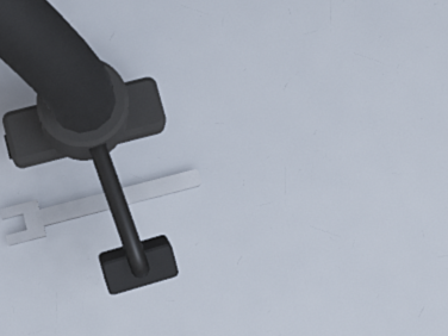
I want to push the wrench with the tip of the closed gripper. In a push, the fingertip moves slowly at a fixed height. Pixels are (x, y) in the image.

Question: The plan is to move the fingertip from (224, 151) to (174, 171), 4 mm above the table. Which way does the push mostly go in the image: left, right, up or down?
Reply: left

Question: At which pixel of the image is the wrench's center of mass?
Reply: (93, 204)

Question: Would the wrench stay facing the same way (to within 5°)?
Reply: Yes.
